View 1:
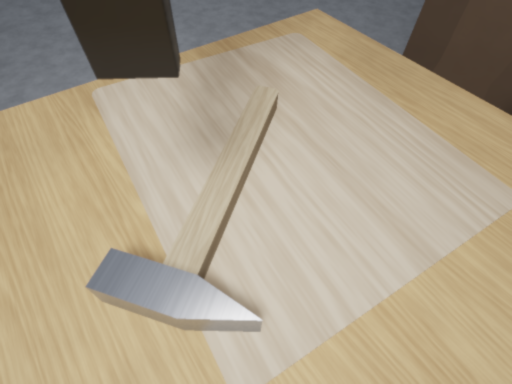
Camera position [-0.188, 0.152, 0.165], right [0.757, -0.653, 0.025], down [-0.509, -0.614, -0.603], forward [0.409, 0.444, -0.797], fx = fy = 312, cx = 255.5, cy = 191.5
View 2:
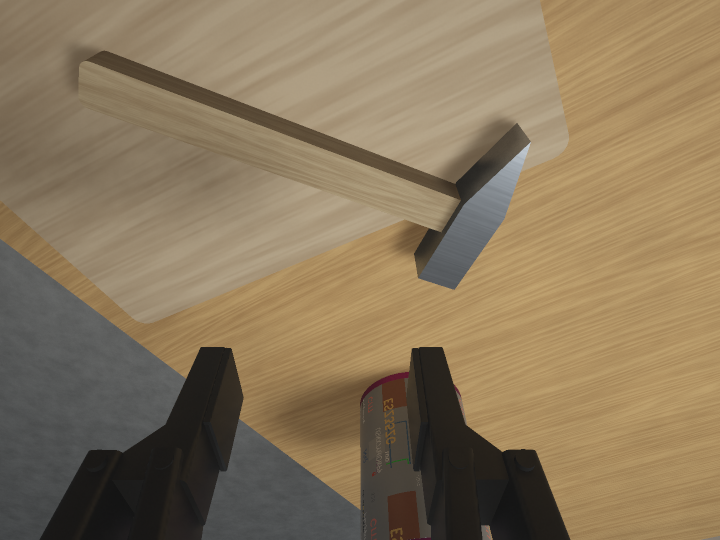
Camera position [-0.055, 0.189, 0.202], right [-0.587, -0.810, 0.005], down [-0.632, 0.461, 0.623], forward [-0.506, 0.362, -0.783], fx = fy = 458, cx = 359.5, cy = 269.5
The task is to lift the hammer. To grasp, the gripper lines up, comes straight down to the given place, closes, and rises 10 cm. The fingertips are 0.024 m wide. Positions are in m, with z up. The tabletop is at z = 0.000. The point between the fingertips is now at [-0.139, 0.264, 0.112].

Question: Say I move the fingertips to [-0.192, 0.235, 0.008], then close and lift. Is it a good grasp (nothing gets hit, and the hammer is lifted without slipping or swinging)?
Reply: Yes

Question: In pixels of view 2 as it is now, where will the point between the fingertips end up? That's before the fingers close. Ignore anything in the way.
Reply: [443, 245]

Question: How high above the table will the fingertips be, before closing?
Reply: 0.008 m

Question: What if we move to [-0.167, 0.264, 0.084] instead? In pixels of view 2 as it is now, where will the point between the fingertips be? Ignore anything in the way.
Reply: [372, 351]

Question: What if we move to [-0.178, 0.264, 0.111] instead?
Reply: [392, 429]

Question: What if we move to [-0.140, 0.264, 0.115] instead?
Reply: [323, 383]

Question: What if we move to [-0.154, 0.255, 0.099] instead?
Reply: [374, 356]

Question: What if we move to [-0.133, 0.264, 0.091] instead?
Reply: [314, 314]

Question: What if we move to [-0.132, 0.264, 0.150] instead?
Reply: [293, 487]

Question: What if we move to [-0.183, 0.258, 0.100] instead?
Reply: [411, 403]

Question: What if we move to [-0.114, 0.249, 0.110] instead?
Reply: [308, 299]
